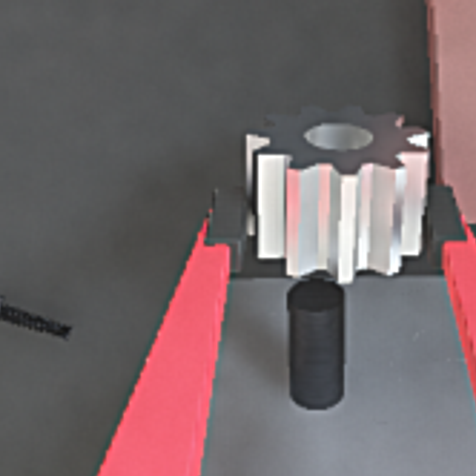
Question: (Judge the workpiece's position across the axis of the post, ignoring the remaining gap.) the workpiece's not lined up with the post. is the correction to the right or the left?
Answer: to the left
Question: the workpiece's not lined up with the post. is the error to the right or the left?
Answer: to the right
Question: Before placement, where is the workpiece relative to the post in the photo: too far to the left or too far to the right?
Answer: It's too far to the right.
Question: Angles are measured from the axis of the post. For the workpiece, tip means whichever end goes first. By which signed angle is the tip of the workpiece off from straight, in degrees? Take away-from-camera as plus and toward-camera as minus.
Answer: -2°
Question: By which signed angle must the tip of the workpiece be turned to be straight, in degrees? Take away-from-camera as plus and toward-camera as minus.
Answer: +2°
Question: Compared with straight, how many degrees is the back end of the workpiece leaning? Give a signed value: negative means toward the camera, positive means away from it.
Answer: +2°
